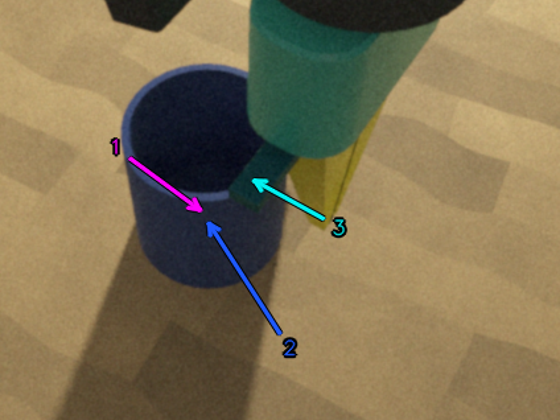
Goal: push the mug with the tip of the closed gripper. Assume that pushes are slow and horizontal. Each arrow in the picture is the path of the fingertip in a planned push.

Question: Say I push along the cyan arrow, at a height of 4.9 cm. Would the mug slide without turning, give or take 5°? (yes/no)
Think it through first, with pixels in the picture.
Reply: The push goes from (323, 218) to (254, 180).
In the picture, it goes mostly left.
The center of mass is at (217, 177). Projected to the push's height, it's at (216, 159).
The push's line passes through the center of mass.
Pushing left, through the center of mass, slides it with almost no turn.
Answer: yes
